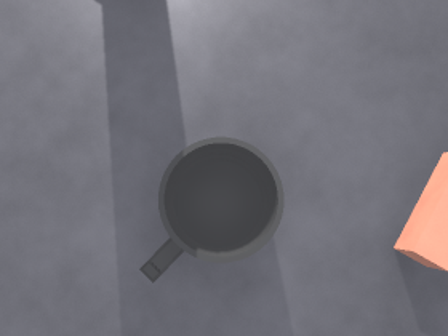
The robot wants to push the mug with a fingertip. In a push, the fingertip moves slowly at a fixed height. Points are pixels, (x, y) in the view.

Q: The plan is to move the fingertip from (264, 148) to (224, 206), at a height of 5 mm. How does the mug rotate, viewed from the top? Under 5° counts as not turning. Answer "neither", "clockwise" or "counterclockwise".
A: clockwise
